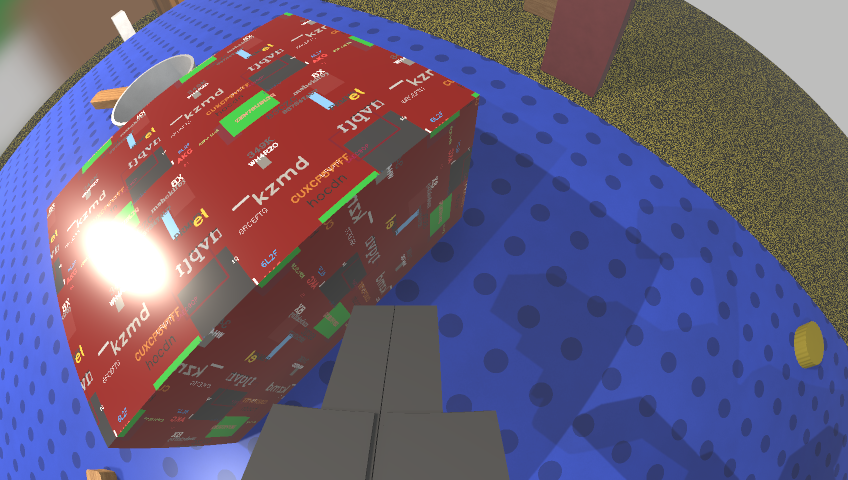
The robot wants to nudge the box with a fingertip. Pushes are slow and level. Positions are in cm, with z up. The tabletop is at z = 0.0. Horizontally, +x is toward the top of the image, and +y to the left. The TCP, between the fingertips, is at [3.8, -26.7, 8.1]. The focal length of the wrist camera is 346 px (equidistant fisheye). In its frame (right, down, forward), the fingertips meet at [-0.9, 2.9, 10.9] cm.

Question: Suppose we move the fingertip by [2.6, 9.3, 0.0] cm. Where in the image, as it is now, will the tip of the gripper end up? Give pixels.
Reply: [183, 255]

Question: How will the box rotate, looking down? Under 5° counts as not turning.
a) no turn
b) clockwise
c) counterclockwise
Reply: b
